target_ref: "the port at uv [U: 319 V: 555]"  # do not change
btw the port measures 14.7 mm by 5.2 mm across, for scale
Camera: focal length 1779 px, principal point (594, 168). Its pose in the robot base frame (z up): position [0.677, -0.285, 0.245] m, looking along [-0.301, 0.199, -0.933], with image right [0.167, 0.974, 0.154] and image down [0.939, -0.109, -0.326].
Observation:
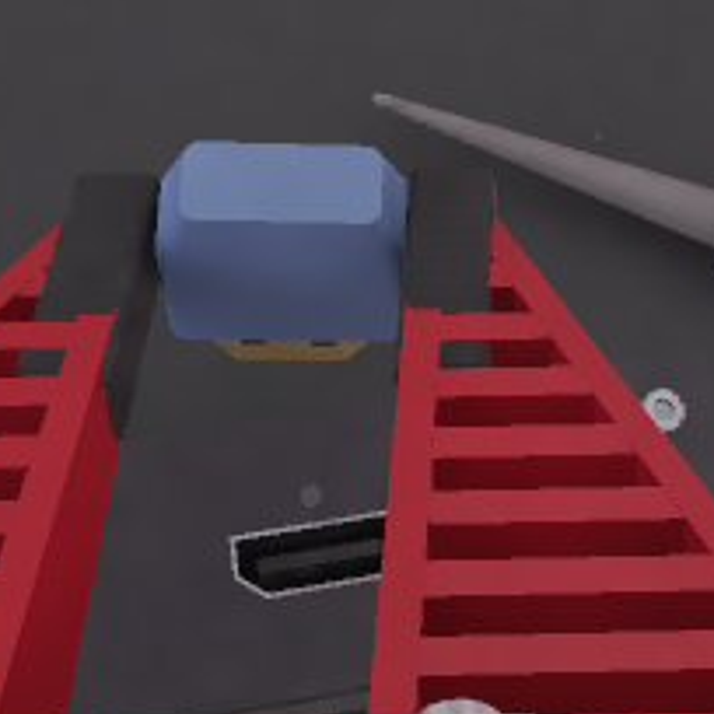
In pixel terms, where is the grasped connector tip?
(291, 339)

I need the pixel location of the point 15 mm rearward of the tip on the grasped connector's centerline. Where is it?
(287, 266)

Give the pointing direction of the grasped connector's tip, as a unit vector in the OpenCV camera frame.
[-0.12, 0.50, 0.86]

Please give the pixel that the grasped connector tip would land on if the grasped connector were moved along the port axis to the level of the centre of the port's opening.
(291, 347)

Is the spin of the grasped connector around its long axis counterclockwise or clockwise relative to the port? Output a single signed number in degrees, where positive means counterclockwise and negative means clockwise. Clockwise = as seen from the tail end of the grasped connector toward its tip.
-10

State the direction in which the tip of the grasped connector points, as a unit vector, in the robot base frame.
[0.19, 0.00, -0.98]

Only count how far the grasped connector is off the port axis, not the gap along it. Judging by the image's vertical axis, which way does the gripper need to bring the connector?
Down

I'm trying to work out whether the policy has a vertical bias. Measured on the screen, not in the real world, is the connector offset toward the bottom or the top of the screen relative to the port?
Top

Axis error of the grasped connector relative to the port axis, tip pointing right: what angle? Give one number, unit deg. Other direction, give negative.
2

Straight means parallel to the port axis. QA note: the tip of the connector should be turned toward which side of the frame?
Left

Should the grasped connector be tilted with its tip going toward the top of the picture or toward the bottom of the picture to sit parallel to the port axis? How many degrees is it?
11° up

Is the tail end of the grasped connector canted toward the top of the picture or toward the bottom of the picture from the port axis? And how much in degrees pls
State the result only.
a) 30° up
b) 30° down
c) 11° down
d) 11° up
d

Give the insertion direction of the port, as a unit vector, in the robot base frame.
[0.00, 0.00, -1.00]

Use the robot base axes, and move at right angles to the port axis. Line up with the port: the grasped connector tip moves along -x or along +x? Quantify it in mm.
20 mm +x

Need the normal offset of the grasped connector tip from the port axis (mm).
20
